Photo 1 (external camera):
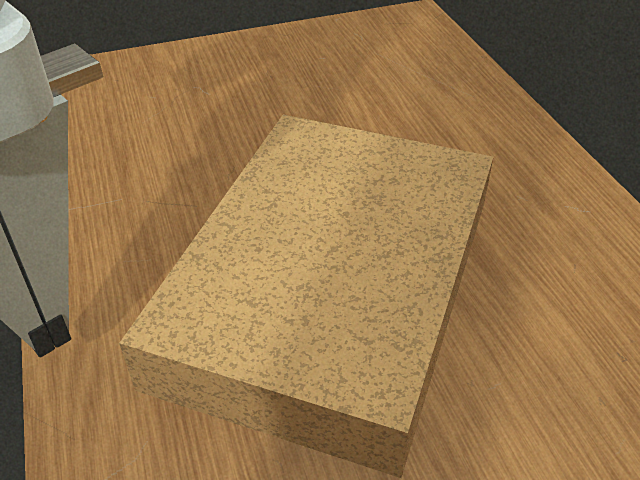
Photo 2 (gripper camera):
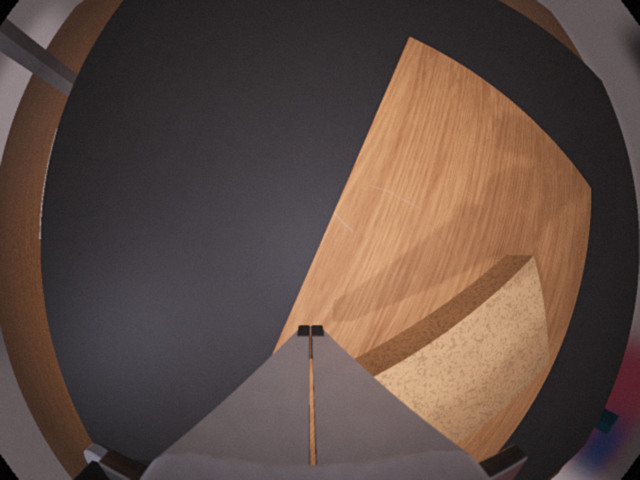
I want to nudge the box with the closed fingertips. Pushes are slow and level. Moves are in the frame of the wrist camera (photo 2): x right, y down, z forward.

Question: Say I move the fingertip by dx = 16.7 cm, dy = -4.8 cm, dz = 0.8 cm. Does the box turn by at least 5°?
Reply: No
